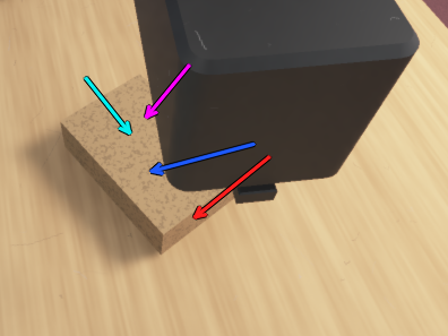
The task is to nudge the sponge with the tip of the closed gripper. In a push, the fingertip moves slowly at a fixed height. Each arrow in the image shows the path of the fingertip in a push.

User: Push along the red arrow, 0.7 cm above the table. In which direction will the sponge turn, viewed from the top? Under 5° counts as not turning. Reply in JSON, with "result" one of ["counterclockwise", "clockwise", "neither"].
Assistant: {"result": "clockwise"}
